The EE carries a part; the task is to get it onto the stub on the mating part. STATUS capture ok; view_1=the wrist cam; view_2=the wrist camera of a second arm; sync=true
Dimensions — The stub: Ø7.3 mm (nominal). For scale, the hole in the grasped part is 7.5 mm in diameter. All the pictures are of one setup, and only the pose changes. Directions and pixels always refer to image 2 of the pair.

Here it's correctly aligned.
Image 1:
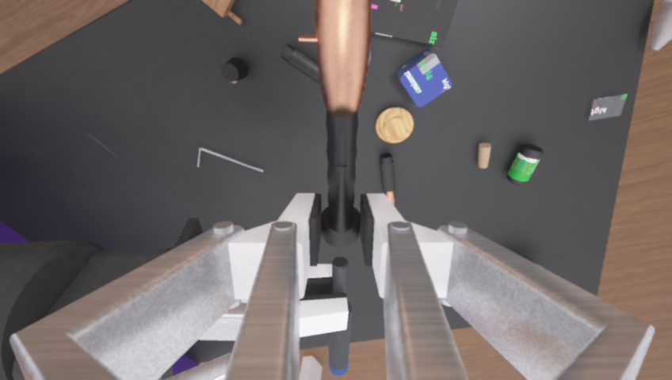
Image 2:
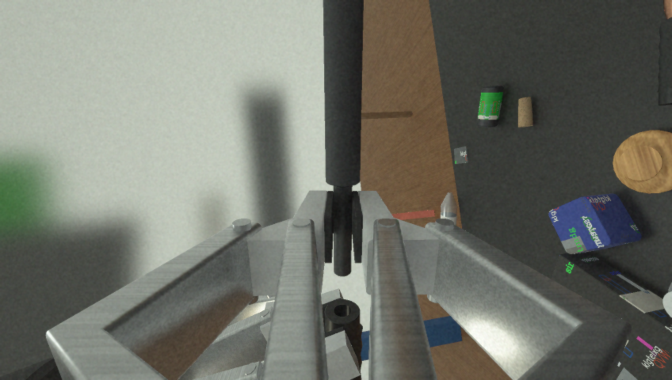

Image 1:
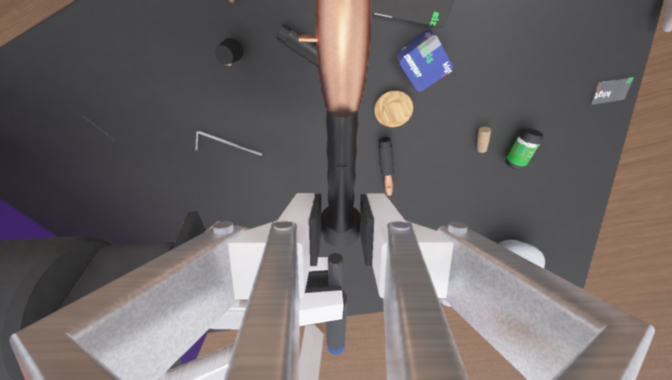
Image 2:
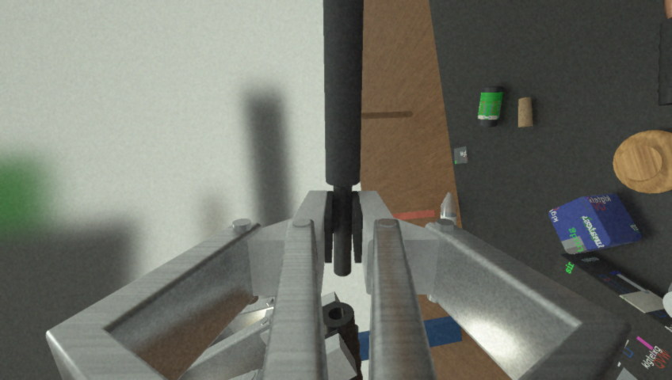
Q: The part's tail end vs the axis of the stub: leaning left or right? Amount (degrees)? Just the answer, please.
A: Right, 5°
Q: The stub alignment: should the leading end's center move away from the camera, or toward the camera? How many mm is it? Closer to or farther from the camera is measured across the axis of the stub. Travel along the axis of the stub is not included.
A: Toward, 2 mm
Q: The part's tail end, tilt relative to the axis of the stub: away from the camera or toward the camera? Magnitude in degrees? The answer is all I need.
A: Away, 1°
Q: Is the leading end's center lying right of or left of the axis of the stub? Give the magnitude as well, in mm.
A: Left, 2 mm
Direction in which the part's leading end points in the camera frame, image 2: [-0.08, -0.96, -0.27]
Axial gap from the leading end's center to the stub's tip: 22 mm

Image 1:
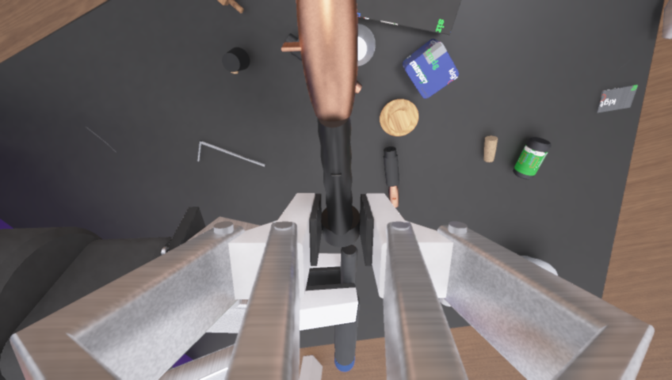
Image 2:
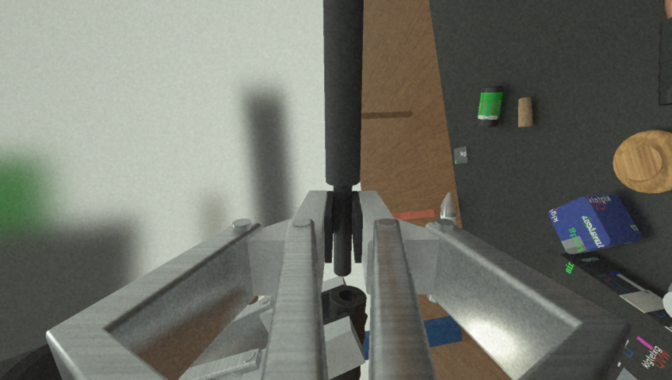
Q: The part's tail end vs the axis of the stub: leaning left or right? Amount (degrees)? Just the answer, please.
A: Left, 5°
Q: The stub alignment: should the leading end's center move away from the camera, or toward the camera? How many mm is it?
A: Away, 3 mm
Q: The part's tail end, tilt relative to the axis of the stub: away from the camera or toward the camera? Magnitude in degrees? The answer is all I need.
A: Toward, 4°
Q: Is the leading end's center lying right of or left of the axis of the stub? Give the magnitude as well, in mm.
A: Right, 2 mm
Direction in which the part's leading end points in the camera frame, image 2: [0.09, -0.98, -0.20]
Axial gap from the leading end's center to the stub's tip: 8 mm

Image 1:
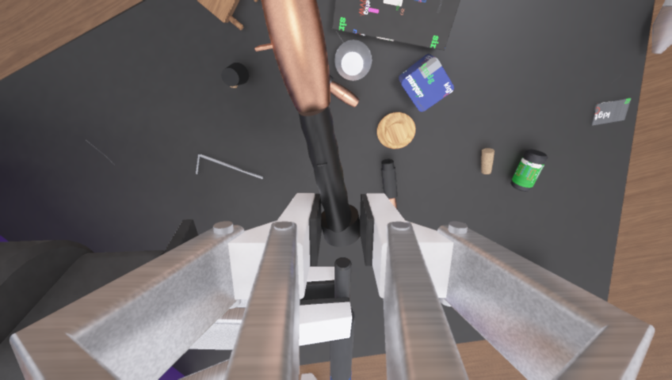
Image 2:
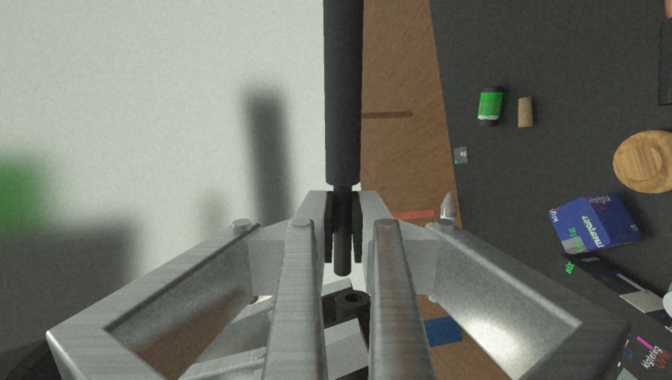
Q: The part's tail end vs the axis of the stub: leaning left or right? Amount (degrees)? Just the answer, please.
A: Right, 1°
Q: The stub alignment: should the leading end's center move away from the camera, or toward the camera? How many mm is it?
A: 0 mm
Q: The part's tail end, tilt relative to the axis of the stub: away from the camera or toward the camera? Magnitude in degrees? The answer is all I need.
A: Toward, 10°
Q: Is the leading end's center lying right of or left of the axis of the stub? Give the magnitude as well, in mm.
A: Right, 5 mm
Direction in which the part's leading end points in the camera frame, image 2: [-0.01, -1.00, -0.08]
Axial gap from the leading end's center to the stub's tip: 12 mm

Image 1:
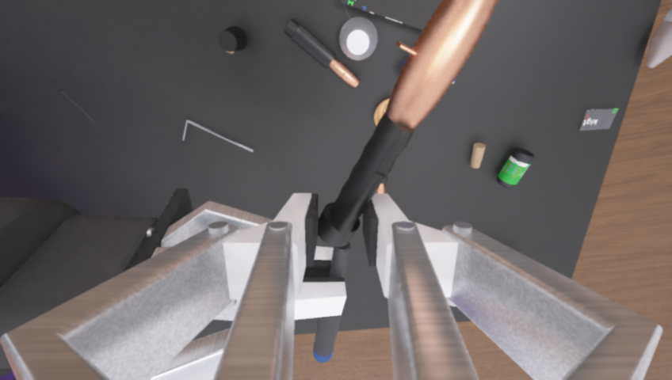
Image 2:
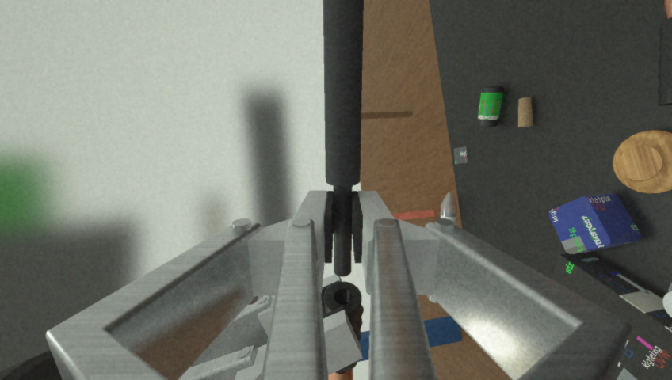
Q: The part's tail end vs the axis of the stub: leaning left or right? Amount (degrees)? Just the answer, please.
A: Left, 1°
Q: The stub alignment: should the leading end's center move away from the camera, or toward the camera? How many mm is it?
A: Away, 5 mm
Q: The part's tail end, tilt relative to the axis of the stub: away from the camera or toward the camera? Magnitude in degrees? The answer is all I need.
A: Away, 17°
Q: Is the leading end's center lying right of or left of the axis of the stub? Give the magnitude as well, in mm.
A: 0 mm
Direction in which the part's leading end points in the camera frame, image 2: [0.03, -0.85, -0.53]
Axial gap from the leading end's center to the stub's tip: 8 mm
